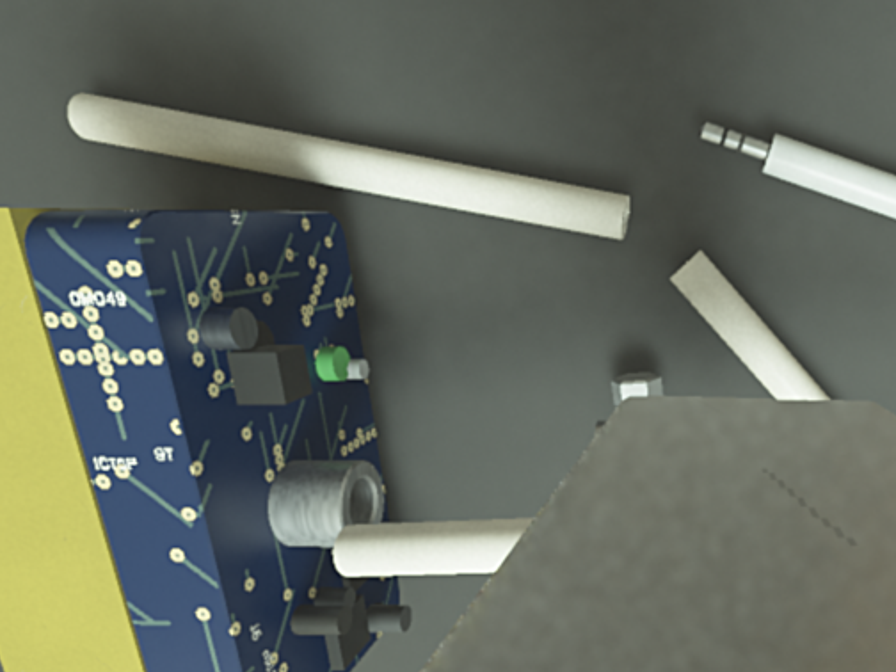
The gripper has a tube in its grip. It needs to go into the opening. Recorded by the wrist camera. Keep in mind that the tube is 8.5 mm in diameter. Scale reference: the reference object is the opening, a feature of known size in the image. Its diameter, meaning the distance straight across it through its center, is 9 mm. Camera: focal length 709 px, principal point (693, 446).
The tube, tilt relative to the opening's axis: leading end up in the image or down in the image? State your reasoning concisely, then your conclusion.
Leading end at (349, 550)
20 mm back along its center line: (461, 546)
If it were straight, that would be at (466, 551)
The difference has a component of 5.4 px up in the image
At about 6.11 px/mm, that's 5.4 / 6.11 = 0.9 mm
Its rear end leans asin(0.9 / 20) = 3° that way, so its leading end points down in the image
Answer: Down
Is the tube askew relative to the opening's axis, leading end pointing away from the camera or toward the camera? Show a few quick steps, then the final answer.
Leading end at (349, 550)
20 mm back along its center line: (461, 546)
If it were straight, that would be at (466, 551)
The difference has a component of 4.6 px toward the camera
At about 2.22 px/mm, that's 4.6 / 2.22 = 2.1 mm
Its rear end leans asin(2.1 / 20) = 6° that way, so its leading end points away from the camera
Answer: Away
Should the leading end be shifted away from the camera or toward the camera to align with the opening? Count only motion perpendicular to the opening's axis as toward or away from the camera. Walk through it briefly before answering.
Leading end at (349, 550), opening at (364, 503)
Gap along the axis ≈ 1.5 mm
Pushed straight in, it lands at (341, 550)
Its miss has a component of 19.9 px toward the camera
Scale that way ≈ 3.01 px/mm
Offset = 19.9 / 3.01 = 6.6 mm
Answer: Away
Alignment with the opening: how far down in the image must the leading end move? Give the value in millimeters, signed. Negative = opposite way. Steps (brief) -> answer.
Leading end at (349, 550), opening at (364, 503)
Gap along the axis ≈ 1.5 mm
Pushed straight in, it lands at (341, 550)
Its miss has a component of 47.1 px down in the image
Scale that way ≈ 5.81 px/mm
Offset = 47.1 / 5.81 = 8.1 mm
Answer: -8.1
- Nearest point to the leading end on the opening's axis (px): (372, 503)
